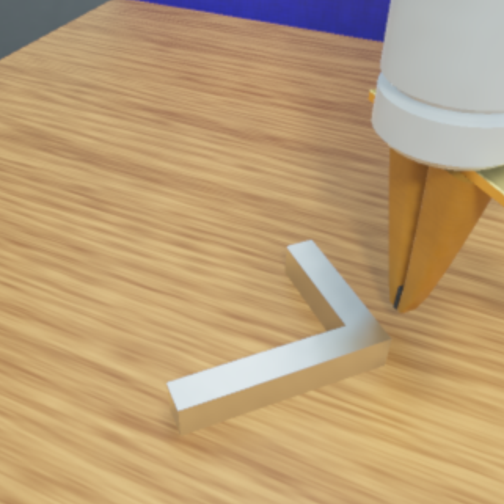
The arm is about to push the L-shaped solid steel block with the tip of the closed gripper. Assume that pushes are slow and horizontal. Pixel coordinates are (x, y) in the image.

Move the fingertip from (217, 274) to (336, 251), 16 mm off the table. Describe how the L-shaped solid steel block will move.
It slides, and turns clockwise by about 25° (seen from above).
